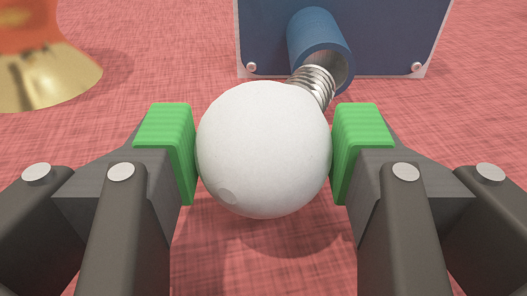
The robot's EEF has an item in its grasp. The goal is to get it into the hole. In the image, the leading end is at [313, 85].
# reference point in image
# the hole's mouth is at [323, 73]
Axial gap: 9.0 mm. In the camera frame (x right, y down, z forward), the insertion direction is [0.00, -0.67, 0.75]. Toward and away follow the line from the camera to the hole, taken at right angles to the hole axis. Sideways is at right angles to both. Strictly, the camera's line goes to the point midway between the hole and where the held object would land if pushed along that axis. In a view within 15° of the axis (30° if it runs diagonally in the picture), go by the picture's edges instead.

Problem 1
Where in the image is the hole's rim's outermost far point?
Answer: [328, 93]

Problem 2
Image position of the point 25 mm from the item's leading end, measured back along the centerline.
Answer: [284, 123]

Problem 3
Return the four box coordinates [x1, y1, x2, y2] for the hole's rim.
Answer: [298, 49, 348, 94]

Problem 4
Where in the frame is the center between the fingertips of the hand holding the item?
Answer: [263, 135]

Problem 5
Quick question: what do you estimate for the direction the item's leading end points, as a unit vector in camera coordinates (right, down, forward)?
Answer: [0.46, -0.59, 0.67]

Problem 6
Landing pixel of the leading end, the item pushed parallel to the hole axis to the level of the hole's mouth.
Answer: [310, 73]

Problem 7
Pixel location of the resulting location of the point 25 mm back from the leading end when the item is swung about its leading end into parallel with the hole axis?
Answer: [323, 129]

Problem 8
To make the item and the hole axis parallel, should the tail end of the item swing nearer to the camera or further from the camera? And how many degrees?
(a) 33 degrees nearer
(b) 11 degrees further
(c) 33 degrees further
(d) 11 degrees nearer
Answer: b

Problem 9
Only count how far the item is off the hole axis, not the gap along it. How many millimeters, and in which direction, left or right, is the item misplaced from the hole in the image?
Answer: 4.7 mm, left

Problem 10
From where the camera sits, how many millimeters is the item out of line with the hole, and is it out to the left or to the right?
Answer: 4.7 mm, to the left

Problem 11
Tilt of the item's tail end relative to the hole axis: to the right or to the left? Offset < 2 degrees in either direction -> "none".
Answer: Left

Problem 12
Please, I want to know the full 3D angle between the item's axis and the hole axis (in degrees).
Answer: 27

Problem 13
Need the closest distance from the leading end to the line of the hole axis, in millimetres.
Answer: 5.0
